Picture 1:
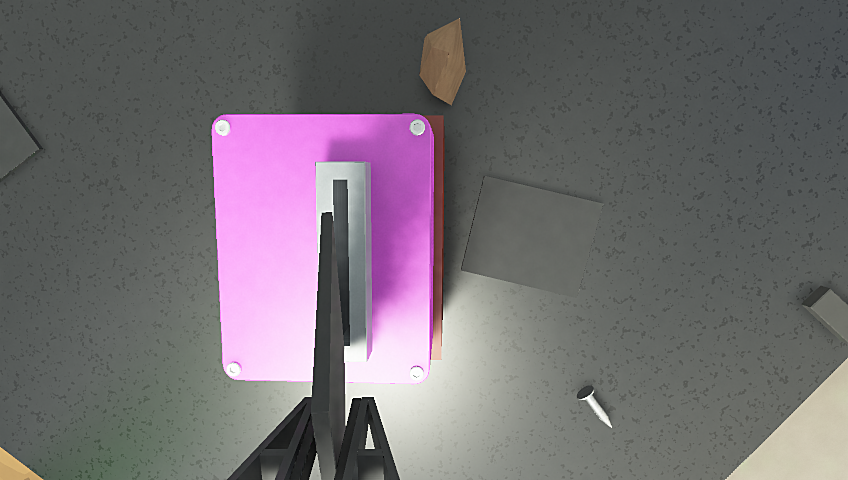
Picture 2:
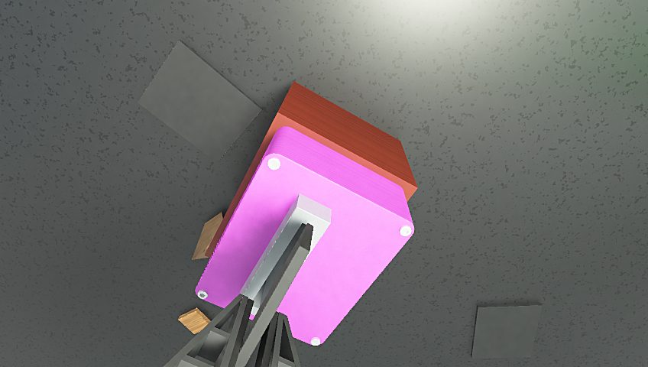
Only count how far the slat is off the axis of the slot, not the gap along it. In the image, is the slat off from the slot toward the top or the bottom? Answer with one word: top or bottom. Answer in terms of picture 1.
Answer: bottom
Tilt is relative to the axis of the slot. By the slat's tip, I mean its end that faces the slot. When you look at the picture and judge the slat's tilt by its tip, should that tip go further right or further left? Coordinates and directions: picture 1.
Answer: The tip should go further right.
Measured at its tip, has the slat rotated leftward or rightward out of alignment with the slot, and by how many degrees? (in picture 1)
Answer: Leftward, 11°
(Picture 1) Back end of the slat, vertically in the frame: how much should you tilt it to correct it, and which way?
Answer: 26°, up
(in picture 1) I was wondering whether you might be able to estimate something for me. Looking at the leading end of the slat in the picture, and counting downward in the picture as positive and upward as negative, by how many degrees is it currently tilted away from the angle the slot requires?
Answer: -26°
